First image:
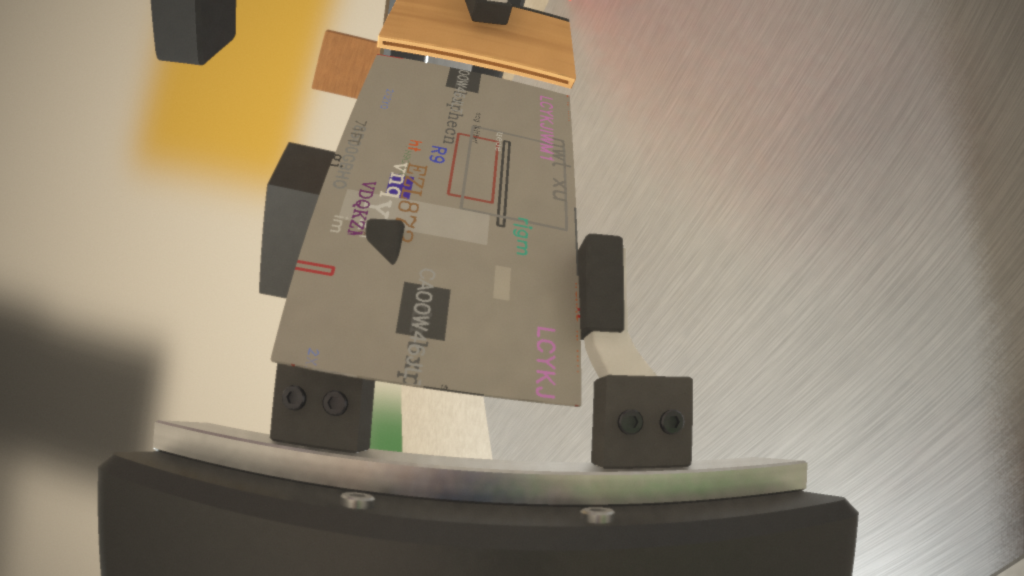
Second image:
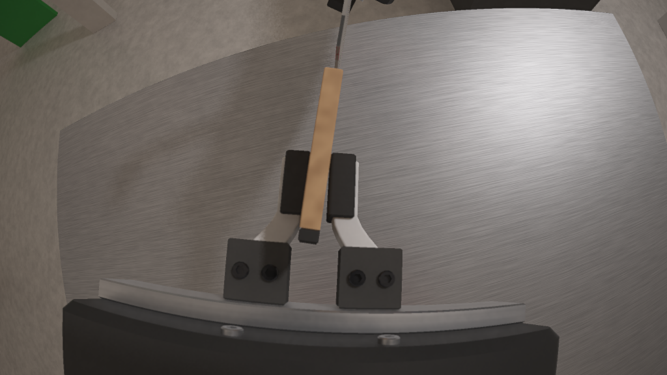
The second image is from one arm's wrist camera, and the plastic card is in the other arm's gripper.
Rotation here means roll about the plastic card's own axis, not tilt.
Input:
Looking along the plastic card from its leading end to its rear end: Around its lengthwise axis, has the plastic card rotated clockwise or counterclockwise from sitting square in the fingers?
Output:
Counterclockwise
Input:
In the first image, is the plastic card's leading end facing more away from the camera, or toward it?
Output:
Away
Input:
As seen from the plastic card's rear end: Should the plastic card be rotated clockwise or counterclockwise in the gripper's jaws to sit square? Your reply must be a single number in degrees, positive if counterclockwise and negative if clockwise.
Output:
11
